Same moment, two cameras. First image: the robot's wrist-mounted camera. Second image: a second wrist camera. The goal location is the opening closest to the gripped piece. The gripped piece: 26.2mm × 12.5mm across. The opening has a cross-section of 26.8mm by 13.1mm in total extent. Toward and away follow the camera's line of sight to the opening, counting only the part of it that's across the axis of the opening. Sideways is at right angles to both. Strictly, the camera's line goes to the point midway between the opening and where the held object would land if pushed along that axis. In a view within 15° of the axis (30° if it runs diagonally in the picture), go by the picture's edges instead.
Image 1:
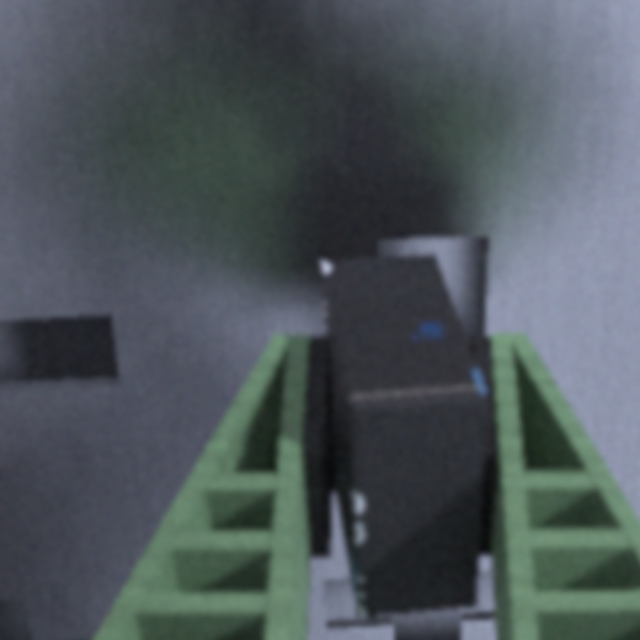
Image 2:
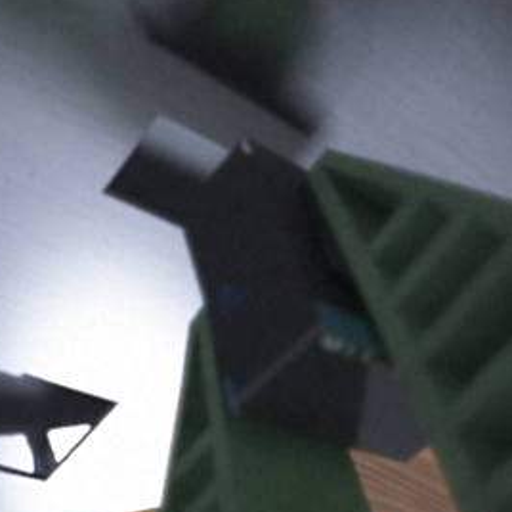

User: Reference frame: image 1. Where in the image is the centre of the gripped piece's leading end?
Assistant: (379, 357)

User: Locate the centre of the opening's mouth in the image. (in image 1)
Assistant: (432, 335)

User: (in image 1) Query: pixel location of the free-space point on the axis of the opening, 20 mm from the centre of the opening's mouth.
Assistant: (450, 429)

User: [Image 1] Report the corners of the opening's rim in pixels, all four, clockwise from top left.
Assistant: (378, 240), (489, 236), (482, 423), (379, 428)

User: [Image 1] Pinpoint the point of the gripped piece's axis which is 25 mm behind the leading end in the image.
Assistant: (412, 487)

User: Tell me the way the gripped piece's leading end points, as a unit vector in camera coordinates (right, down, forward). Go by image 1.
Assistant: [-0.15, -0.55, 0.82]

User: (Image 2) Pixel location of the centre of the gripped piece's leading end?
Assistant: (290, 213)

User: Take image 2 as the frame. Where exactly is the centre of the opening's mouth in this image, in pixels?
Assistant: (212, 194)

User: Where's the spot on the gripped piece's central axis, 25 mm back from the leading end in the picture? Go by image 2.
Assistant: (358, 376)

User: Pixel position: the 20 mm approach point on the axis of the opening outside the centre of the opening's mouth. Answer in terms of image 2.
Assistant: (255, 298)

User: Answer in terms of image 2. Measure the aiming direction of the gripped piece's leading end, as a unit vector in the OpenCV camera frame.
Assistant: [-0.14, -0.70, 0.70]

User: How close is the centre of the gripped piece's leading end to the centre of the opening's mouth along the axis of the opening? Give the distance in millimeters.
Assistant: 10.3 mm

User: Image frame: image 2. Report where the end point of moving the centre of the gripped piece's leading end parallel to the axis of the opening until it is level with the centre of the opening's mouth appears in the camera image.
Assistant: (265, 165)

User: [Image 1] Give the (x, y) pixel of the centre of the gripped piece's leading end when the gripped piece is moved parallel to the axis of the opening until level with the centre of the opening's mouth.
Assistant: (373, 312)

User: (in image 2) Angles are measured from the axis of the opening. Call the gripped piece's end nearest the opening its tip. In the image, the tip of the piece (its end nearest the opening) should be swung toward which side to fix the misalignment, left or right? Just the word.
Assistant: left

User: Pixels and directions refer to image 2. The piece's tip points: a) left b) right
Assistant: b

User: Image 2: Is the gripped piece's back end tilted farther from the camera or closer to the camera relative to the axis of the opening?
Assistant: Farther

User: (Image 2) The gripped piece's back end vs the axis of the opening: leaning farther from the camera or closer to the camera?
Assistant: Farther
